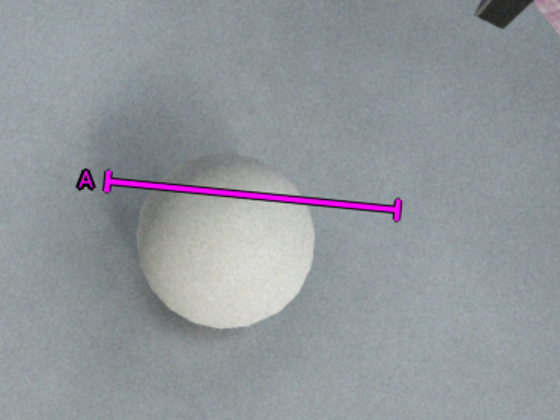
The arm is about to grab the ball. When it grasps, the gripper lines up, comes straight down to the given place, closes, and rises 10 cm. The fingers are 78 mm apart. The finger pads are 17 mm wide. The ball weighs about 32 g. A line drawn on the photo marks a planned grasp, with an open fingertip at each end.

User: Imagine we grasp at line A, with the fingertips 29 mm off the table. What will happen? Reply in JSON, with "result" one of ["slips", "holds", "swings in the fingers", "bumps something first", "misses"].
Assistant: {"result": "holds"}
